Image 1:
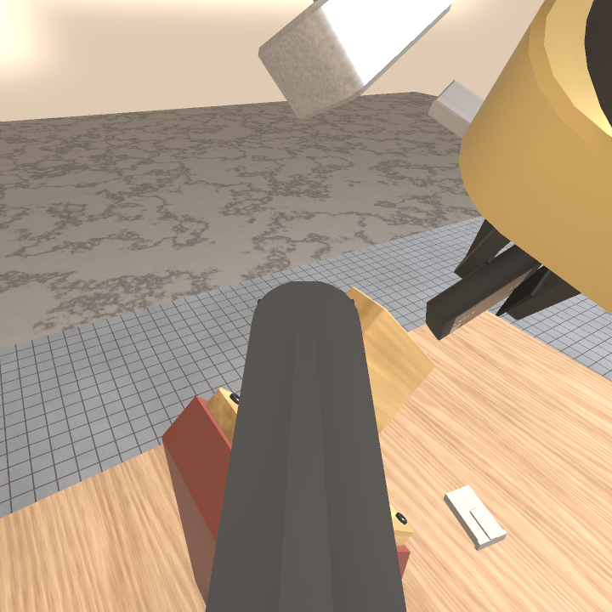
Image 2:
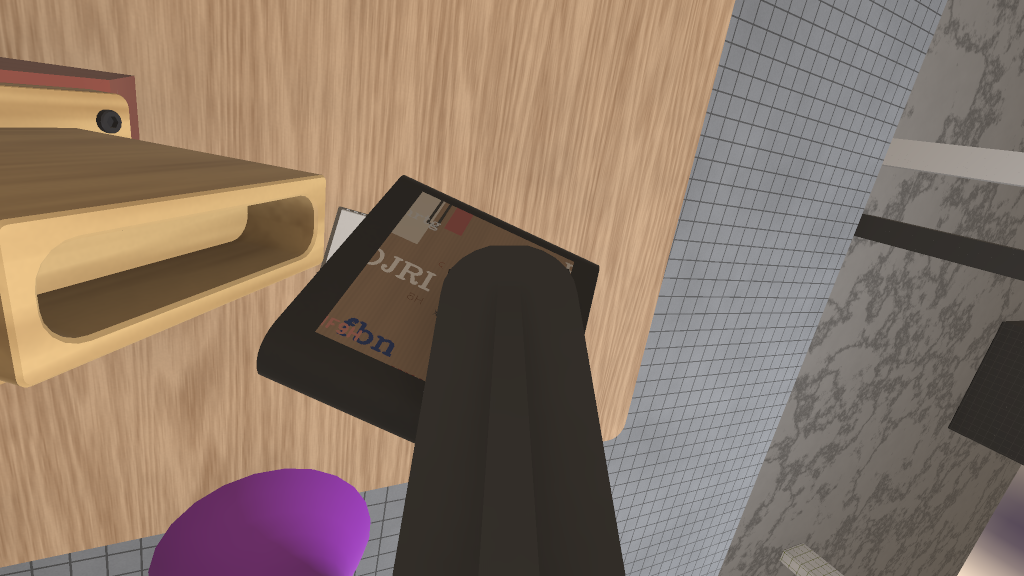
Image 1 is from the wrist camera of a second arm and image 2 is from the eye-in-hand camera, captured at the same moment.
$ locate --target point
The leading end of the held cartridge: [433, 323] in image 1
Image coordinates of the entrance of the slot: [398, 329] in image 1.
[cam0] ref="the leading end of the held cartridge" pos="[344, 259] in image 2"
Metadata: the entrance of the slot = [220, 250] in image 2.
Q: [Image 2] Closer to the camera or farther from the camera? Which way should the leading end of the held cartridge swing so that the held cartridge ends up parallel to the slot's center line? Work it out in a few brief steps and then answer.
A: If it were straight, the held cartridge would be seen about 63° from end-on
It's seen about 75° from end-on
Its rear end leans 75 - 63 = 12° farther from the camera, so its leading end points closer to the camera
Final answer: farther
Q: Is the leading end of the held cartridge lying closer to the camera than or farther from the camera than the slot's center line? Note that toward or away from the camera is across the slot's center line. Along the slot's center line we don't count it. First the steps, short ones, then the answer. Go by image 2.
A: Image 2: leading end at [344, 259], slot at [220, 250]
Image 1: leading end at [433, 323], slot at [398, 329]
Let g be the gap along the axis, d the offset away from image 2's camera, and s the offset downward in image 2
s ≈ -2.8 mm
In image 2 it looks 17.2 mm out along the axis: 0.78 g + 0.62 d + 0.01 s = 17.2
In image 1 it looks 10.2 mm out along the axis: 1.0 g - 0.06 d + 0.07 s = 10.2
Solving: g = 11.2 mm, d = 13.7 mm
Final answer: farther
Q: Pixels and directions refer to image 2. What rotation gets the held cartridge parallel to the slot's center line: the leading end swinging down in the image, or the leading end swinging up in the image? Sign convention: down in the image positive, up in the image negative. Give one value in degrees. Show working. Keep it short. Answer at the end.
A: Leading end at [344, 259]
10 mm back along its center line: [401, 285]
If it were straight, that would be at [402, 271]
The difference has a component of 13.2 px down in the image
At about 6.26 px/mm, that's 13.2 / 6.26 = 2.1 mm
Its rear end leans asin(2.1 / 10) = 12° that way, so its leading end points up in the image
Final answer: 12
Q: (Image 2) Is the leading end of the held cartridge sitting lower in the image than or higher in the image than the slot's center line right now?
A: higher
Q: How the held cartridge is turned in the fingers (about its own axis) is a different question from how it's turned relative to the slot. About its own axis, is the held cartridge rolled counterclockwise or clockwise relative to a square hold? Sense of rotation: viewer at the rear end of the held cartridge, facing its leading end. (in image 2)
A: clockwise
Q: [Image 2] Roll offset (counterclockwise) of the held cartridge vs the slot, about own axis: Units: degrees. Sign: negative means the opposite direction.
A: 23
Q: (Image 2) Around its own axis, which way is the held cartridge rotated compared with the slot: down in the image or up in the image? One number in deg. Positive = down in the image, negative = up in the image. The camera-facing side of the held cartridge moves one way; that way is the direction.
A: 23
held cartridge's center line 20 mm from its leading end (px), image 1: [478, 294]
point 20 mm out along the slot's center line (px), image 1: [433, 287]
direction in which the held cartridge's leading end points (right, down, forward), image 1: [-0.82, 0.56, 0.09]
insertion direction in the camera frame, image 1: [-0.64, 0.77, 0.00]
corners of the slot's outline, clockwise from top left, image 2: [34, 249], [317, 193], [315, 251], [50, 351]
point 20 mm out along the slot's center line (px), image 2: [352, 280]
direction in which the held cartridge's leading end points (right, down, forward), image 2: [-0.91, -0.42, -0.04]
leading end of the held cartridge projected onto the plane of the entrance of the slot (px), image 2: [282, 245]
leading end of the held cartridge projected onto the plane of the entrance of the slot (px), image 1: [414, 345]
